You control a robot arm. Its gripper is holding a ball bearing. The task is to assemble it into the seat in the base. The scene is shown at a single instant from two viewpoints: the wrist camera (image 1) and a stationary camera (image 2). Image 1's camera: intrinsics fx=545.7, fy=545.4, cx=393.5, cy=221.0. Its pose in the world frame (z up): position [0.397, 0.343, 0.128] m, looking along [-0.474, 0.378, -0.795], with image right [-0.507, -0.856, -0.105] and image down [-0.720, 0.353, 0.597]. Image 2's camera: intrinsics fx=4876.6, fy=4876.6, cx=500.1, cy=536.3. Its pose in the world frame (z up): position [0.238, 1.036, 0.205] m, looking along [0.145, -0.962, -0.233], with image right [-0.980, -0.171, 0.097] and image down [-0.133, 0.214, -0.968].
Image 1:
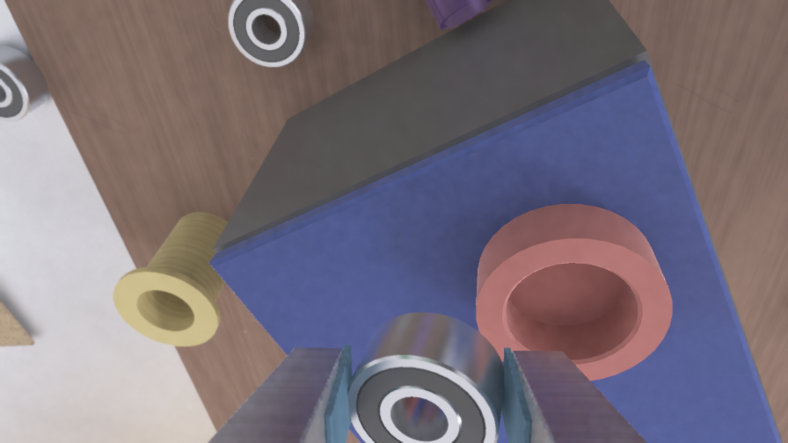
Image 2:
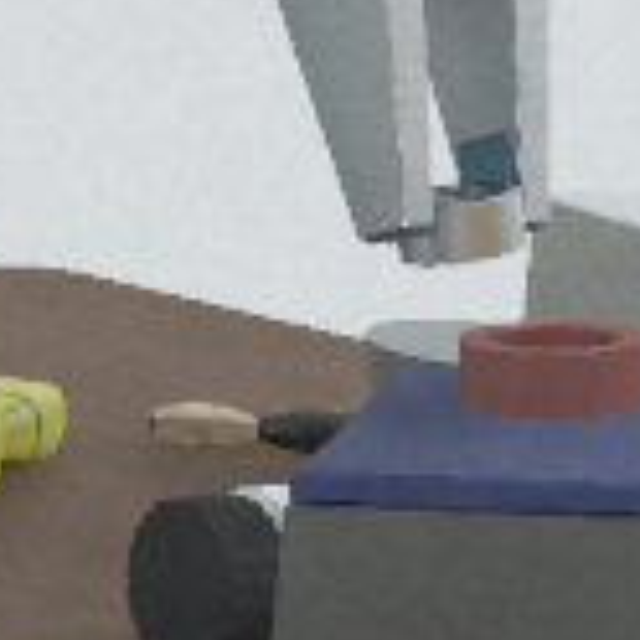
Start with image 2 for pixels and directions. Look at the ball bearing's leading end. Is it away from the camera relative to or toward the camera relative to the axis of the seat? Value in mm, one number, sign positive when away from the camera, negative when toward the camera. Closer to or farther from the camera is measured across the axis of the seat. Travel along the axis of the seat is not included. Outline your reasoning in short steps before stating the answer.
Image 2: leading end at (463, 251), seat at (554, 336)
Image 1: leading end at (433, 370), seat at (570, 316)
Let g be the gap along the axis, d the offset away from image 2's camera, and s the offset to the right in image 2
s ≈ -12.9 mm
In image 2 it looks 11.8 mm out along the axis: 0.98 g + 0.18 d = 11.8
In image 1 it looks -17.6 mm across the axis (right is positive): 0.92 d + 0.39 s = -17.6
Solving: g = 14.6 mm, d = -13.7 mm
So: -13.7

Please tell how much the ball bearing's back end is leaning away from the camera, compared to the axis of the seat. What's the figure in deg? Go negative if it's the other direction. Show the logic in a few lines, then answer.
If it were straight, the ball bearing would be seen about 81° from end-on
It's seen about 79° from end-on
Its back end leans 81 - 79 = 2° toward the camera, so its leading end points away from the camera
So: -2

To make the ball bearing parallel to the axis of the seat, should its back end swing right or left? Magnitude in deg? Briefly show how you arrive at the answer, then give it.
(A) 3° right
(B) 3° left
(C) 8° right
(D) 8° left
Leading end at (463, 251)
10 mm back along its center line: (453, 182)
If it were straight, that would be at (463, 181)
The difference has a component of 10.0 px left
At about 7.17 px/mm, that's 10.0 / 7.17 = 1.4 mm
Its back end leans asin(1.4 / 10) = 8° that way, so its leading end points right
So: C

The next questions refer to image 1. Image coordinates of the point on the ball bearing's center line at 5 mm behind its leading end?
(425, 398)

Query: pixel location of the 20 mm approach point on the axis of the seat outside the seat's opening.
(590, 433)

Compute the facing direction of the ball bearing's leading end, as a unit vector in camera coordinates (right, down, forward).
[0.27, -0.44, 0.86]

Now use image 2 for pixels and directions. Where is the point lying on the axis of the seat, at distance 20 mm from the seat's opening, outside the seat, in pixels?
(554, 198)

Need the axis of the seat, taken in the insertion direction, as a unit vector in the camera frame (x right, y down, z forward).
[0.00, 0.98, 0.22]

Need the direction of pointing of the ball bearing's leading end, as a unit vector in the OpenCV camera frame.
[0.14, 0.96, 0.25]

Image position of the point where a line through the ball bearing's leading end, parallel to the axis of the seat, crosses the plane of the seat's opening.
(463, 353)

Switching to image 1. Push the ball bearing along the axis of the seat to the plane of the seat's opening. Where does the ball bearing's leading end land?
(442, 297)

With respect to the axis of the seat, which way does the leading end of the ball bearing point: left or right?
right
